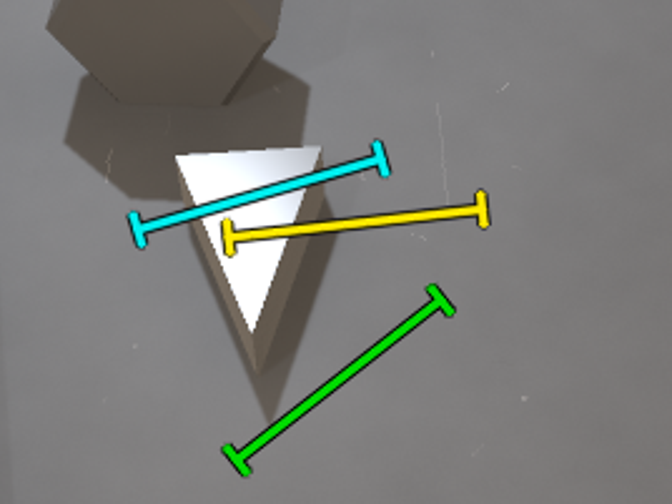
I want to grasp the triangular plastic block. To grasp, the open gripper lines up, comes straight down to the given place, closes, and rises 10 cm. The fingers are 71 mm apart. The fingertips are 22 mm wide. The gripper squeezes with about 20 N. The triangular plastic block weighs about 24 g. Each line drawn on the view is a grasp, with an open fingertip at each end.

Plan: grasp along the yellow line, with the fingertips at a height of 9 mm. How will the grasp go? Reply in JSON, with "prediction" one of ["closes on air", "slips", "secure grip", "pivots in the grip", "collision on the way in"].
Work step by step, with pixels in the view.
Open fingertips: (228, 237) and (482, 209)
Way in: a finger hits the triangular plastic block at (218, 179).
Answer: {"prediction": "collision on the way in"}
